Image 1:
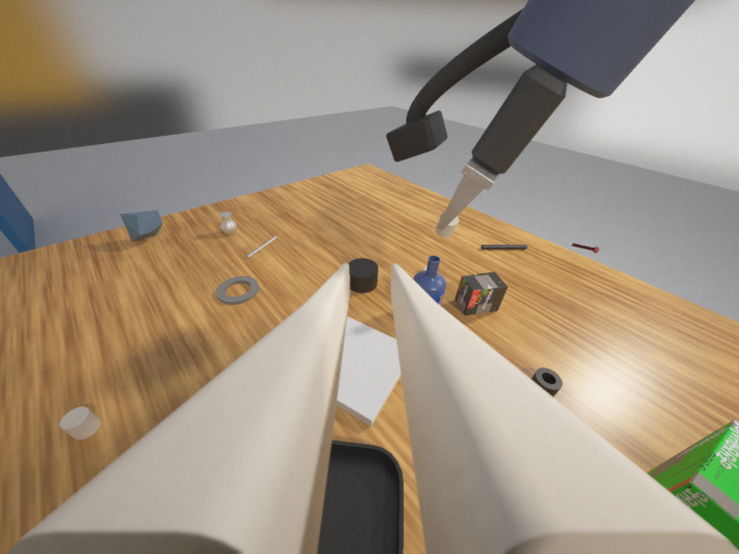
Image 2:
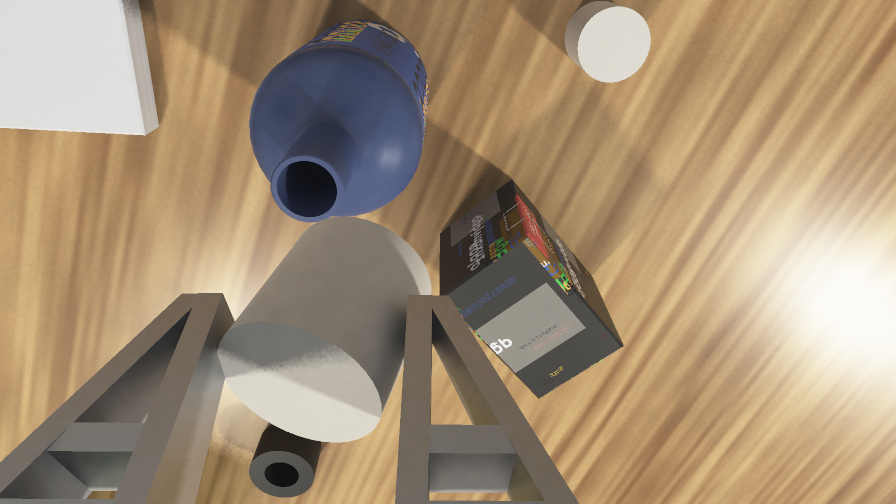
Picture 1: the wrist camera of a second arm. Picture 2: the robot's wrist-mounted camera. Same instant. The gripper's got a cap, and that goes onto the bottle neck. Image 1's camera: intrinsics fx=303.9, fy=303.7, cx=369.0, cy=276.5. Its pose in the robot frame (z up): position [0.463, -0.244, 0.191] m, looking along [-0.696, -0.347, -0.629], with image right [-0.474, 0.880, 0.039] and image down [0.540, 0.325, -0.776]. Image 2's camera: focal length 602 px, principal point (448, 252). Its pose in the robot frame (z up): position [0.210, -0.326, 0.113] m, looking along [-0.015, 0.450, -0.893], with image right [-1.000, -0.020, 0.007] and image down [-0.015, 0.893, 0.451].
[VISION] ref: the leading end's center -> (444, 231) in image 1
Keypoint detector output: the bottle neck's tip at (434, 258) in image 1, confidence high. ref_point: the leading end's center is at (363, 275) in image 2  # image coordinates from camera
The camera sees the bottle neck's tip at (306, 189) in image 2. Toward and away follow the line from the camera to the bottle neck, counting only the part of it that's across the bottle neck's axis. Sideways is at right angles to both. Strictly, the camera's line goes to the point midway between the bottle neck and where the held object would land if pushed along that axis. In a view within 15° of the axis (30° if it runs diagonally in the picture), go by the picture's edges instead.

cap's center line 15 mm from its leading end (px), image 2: (305, 375)
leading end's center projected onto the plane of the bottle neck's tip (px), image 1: (439, 253)
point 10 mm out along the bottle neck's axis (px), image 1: (436, 249)
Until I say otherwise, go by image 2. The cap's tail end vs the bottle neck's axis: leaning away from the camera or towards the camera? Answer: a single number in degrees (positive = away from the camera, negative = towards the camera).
+16
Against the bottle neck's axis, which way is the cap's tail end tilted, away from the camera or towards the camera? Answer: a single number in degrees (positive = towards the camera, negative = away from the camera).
-16
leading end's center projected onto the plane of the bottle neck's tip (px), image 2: (382, 196)
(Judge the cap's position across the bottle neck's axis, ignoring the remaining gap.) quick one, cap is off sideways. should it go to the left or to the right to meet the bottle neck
to the left
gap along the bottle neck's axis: 24 mm
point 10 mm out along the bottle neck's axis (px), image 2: (291, 216)
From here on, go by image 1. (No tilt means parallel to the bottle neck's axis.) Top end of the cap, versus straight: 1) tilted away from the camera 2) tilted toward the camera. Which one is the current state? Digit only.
2
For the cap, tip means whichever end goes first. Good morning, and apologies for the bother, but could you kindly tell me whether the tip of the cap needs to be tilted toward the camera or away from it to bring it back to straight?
Toward
